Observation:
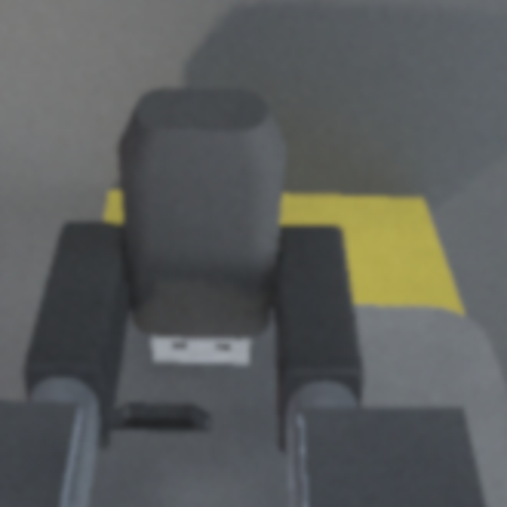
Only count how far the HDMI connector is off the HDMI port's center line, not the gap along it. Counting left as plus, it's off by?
-6.2 mm
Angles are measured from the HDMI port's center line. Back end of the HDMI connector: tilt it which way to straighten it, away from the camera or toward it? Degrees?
Away from the camera, 13°
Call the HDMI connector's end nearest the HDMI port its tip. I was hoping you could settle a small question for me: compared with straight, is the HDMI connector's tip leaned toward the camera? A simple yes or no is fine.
No
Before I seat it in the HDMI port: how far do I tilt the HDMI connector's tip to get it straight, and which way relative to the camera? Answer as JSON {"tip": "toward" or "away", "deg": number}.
{"tip": "toward", "deg": 13}
